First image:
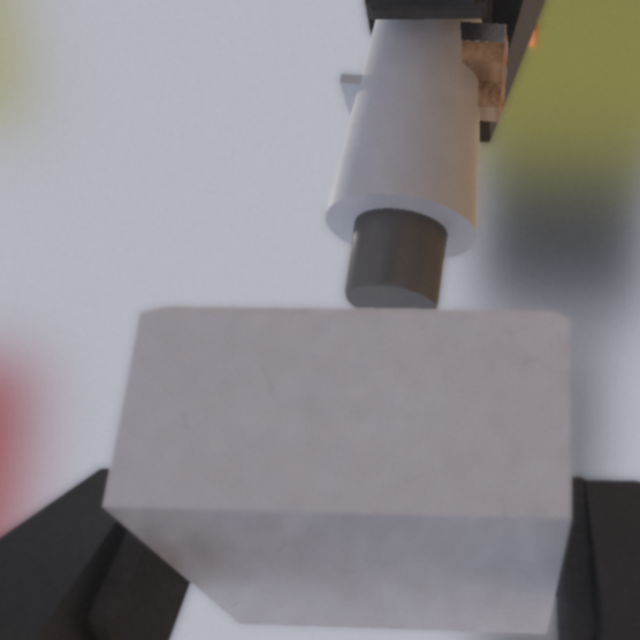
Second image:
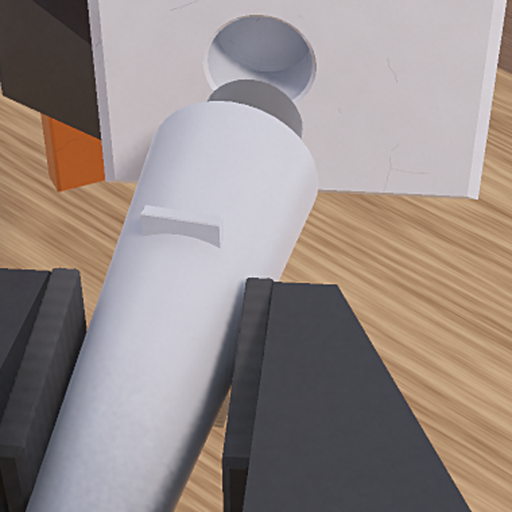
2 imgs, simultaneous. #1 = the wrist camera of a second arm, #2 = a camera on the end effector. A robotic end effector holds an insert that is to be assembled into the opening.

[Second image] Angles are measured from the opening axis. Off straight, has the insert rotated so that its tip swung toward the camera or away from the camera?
Toward the camera

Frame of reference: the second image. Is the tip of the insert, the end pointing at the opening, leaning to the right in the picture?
Yes

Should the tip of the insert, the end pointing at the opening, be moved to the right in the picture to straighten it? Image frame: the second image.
No

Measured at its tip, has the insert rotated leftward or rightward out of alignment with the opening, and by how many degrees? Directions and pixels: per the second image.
Rightward, 8°
